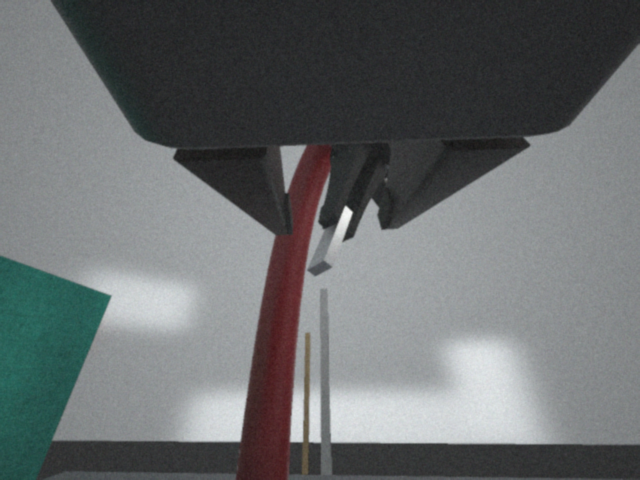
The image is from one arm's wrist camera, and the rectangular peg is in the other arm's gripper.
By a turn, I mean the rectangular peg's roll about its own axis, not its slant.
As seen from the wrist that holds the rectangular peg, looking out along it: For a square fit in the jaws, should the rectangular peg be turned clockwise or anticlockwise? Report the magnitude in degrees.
8.7 degrees anticlockwise
